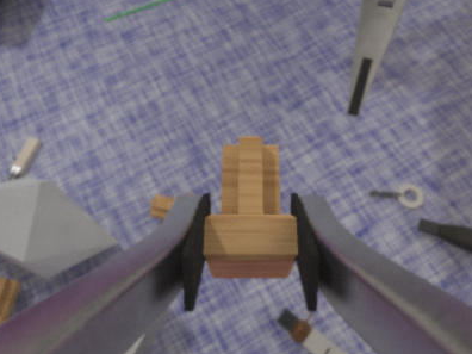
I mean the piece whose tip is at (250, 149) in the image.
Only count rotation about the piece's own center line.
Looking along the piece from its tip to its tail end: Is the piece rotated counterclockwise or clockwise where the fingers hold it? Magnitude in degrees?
0°
